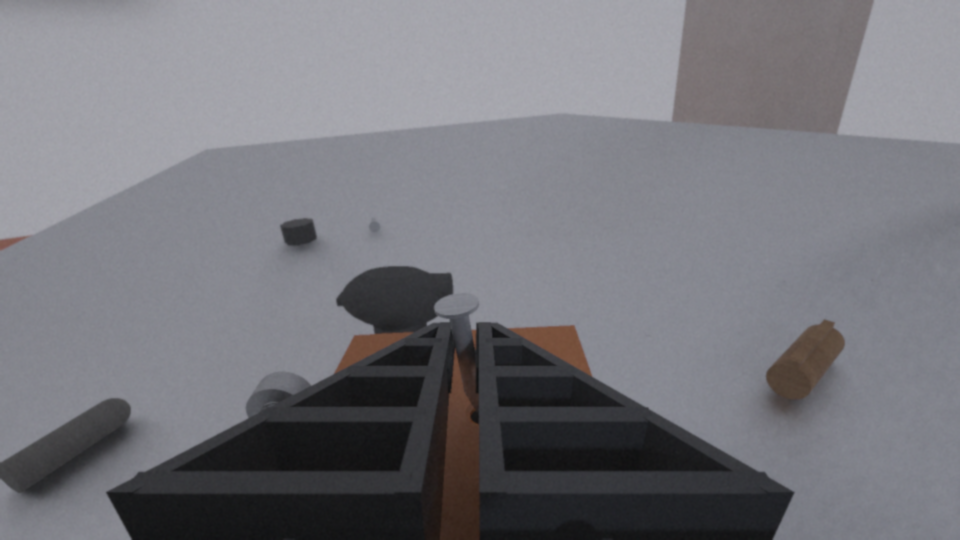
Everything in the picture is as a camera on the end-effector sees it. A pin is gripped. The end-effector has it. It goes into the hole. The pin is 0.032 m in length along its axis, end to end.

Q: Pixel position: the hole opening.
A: (483, 411)
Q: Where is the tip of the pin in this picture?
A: (477, 410)
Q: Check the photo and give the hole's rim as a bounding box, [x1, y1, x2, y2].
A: [469, 401, 498, 421]
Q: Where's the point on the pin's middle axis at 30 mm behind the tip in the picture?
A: (458, 312)
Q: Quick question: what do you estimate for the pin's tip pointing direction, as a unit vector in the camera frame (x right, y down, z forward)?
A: [0.15, 0.90, 0.42]
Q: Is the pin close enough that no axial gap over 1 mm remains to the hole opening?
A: Yes
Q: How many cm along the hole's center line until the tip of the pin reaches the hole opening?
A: 0.0 cm
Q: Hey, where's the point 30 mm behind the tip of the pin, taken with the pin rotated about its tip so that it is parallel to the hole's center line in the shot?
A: (468, 312)
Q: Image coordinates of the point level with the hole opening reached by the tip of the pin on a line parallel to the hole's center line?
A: (477, 411)
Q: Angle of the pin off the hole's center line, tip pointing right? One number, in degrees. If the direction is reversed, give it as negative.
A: 5
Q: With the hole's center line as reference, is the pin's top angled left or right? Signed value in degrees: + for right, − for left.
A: -5
